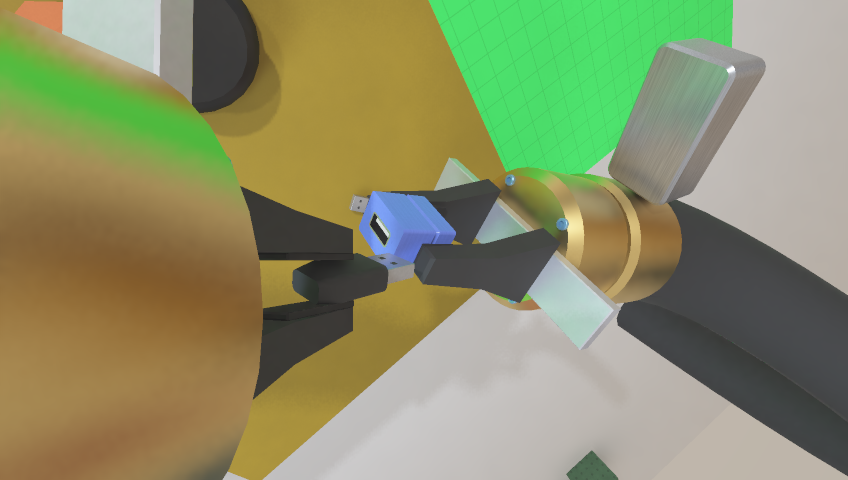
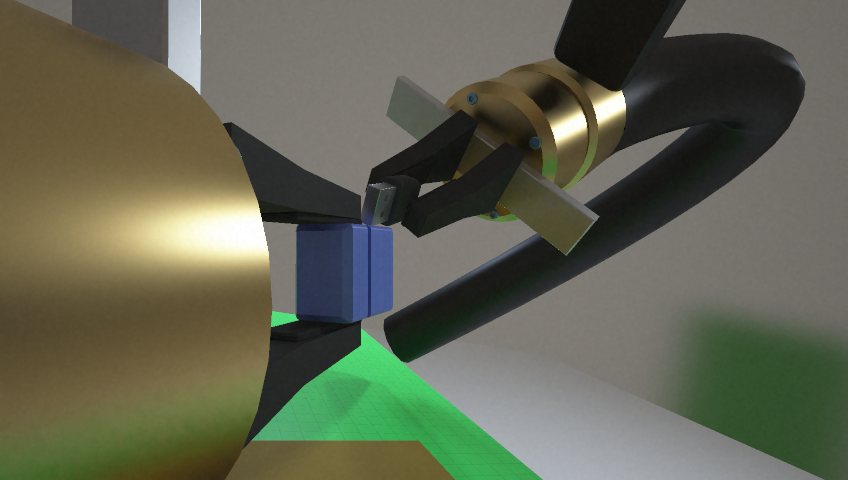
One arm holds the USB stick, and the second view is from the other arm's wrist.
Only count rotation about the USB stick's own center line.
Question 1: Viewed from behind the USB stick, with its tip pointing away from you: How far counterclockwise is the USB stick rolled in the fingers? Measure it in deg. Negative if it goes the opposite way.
-17

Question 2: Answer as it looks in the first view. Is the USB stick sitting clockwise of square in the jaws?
yes

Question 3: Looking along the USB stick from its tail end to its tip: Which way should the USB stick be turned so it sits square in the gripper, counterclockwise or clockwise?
counterclockwise

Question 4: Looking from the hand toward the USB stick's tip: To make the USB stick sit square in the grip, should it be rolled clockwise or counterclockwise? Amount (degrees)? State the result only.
counterclockwise, 17 deg
